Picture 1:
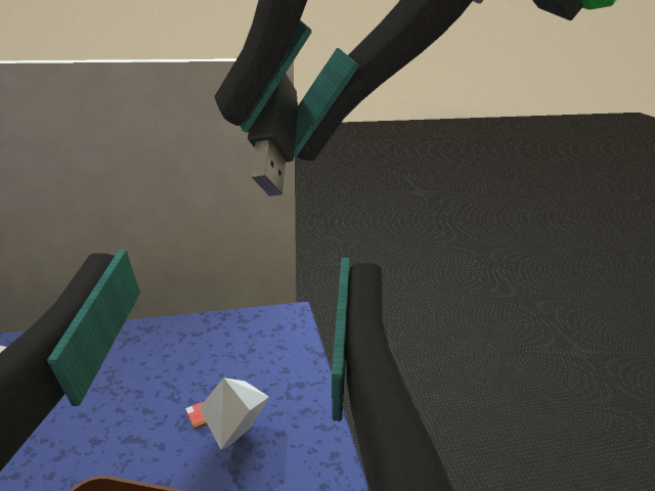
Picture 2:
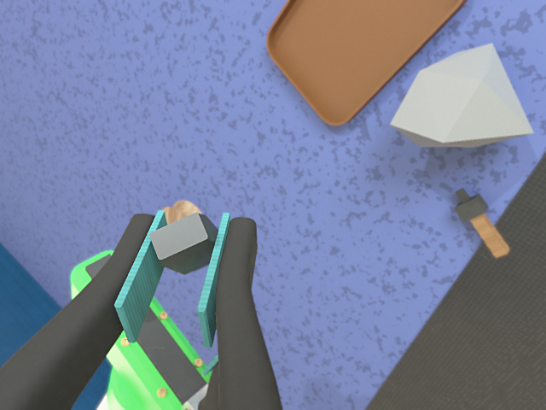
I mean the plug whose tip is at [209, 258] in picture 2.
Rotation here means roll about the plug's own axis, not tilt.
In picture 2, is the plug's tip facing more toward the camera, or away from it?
away

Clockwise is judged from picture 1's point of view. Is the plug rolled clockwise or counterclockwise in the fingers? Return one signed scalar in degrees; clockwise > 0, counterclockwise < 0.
28

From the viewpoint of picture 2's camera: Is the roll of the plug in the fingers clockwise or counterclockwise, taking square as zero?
counterclockwise

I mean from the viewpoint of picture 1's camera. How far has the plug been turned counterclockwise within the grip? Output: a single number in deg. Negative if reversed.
-28

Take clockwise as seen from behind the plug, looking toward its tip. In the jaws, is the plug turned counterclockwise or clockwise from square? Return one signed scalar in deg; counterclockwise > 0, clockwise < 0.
28
